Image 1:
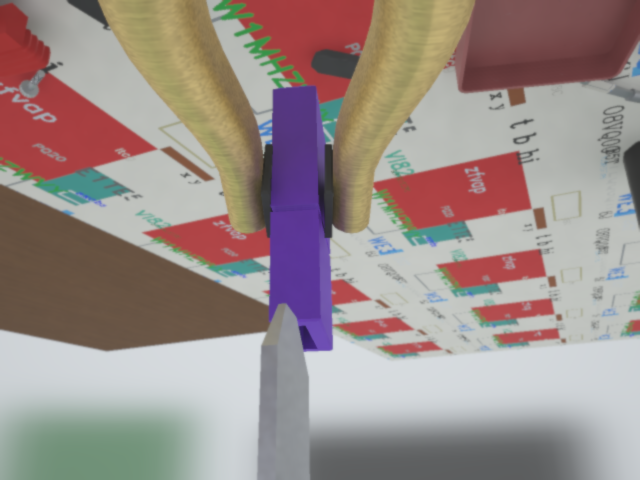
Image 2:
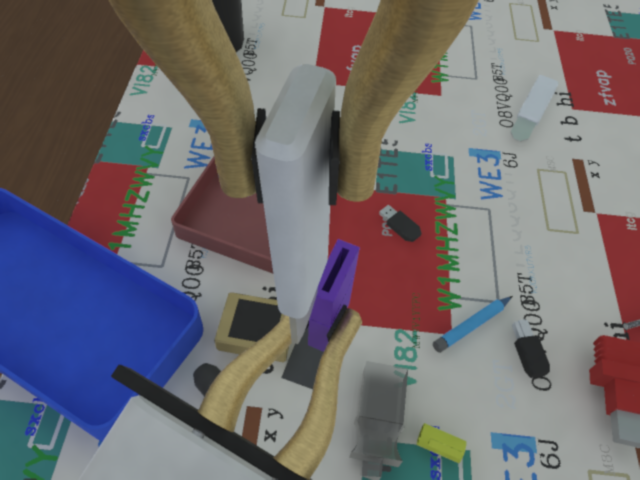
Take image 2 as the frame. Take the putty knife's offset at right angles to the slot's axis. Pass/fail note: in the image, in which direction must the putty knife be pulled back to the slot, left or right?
Right
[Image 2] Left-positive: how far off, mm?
9.6 mm
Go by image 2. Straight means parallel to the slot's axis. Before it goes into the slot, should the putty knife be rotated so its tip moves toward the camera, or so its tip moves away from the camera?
It should be rotated so its tip moves toward the camera.
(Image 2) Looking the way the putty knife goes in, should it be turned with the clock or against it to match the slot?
With it
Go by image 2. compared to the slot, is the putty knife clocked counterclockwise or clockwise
counterclockwise
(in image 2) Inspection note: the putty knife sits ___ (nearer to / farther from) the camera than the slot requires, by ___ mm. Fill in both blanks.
Nearer to, 25.0 mm
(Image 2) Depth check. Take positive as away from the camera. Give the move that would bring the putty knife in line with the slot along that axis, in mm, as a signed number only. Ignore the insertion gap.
+25.0
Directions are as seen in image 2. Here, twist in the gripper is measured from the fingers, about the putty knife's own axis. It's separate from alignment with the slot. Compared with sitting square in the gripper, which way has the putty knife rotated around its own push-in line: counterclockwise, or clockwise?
It has rotated clockwise, by 17.5 degrees.
